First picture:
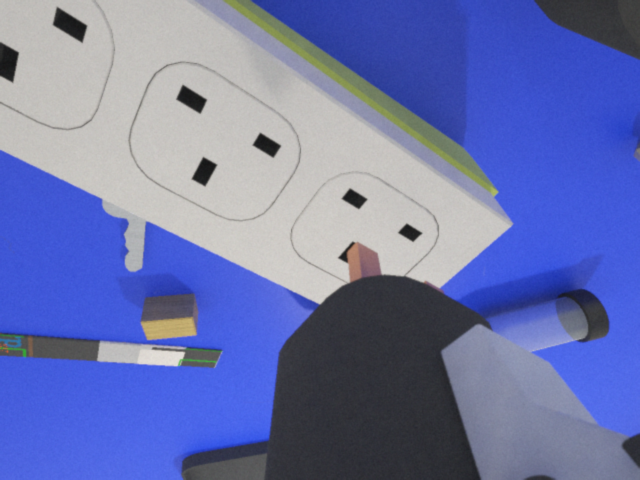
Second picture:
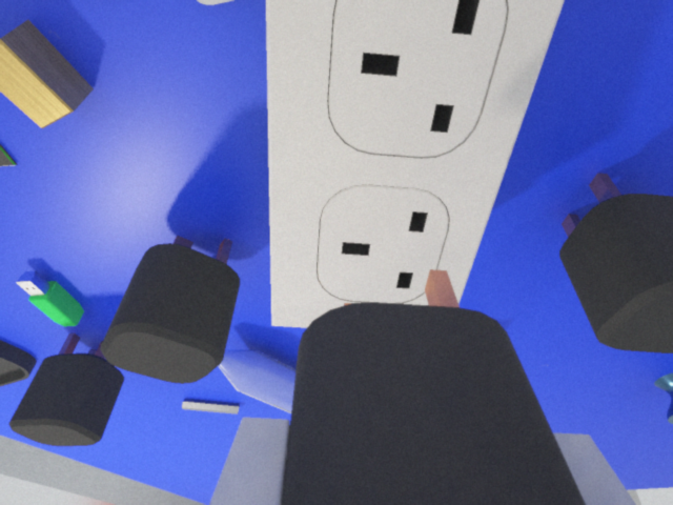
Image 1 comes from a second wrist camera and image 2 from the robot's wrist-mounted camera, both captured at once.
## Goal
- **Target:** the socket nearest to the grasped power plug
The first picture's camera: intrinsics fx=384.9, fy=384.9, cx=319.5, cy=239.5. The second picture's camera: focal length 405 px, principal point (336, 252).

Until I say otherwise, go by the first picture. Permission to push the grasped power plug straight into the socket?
Yes. It's lined up and straight, so guide it straight in.
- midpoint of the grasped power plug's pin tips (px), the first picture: (373, 293)
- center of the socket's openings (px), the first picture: (364, 237)
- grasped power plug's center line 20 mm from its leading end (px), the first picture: (383, 355)
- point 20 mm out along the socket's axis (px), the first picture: (370, 278)
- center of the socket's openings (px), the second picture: (380, 250)
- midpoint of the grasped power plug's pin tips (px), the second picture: (388, 310)
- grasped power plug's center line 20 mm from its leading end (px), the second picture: (397, 375)
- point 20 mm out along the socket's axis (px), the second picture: (386, 294)
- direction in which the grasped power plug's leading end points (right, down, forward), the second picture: [0.00, -0.58, 0.81]
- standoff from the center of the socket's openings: 26 mm
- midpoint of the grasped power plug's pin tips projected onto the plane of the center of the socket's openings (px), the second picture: (380, 251)
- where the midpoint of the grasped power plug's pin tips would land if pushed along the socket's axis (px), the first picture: (364, 237)
